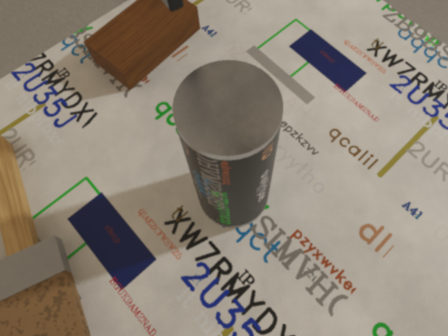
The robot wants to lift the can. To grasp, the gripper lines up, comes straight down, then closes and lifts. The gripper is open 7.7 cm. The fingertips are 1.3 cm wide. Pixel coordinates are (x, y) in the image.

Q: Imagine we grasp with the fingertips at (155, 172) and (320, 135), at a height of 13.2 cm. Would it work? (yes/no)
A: no
